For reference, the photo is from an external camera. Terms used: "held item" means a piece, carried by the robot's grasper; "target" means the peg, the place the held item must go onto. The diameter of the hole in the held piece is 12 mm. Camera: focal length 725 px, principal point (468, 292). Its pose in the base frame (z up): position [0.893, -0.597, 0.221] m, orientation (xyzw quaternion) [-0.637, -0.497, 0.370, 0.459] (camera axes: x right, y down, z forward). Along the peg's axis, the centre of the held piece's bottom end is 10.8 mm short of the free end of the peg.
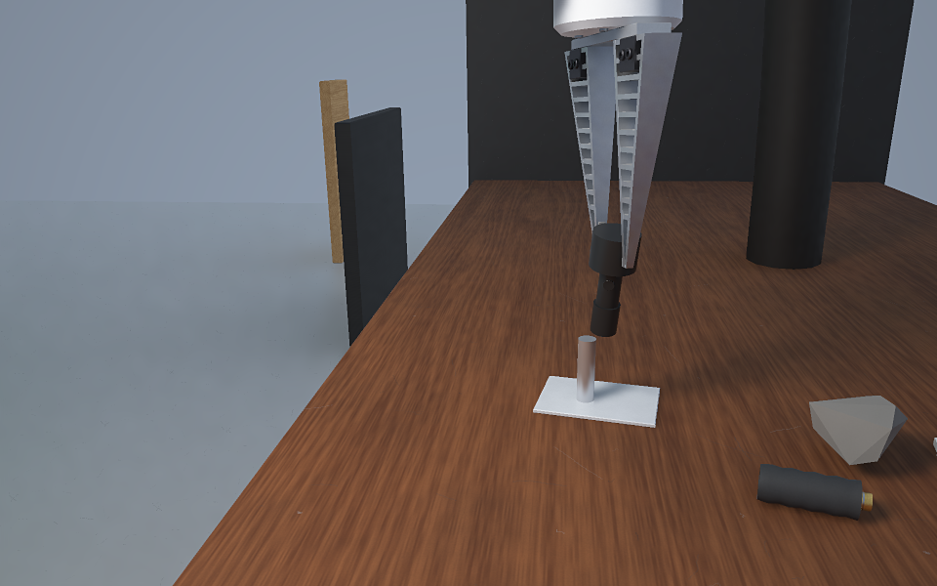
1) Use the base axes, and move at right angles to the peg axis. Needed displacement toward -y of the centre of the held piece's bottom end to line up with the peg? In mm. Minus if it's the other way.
4.1
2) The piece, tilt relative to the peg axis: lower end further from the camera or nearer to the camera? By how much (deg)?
further, 9.5°
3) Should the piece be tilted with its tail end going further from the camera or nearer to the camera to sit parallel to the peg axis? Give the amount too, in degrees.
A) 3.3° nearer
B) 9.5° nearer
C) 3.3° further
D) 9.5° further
D
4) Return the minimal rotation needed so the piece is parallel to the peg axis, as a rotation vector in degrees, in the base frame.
[1, -11, 0]
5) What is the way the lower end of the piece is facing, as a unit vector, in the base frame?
[-0.18, -0.01, -0.98]
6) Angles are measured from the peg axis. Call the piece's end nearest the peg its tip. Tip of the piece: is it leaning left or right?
Left.
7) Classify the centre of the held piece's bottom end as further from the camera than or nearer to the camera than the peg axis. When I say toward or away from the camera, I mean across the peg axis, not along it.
nearer
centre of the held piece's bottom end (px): (603, 330)
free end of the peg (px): (587, 338)
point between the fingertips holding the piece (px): (613, 261)
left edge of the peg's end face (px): (578, 338)
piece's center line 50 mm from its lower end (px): (613, 258)
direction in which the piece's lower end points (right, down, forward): [-0.04, 0.88, 0.47]
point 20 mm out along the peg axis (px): (588, 309)
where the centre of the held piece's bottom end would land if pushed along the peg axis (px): (602, 346)
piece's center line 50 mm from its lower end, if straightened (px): (606, 253)
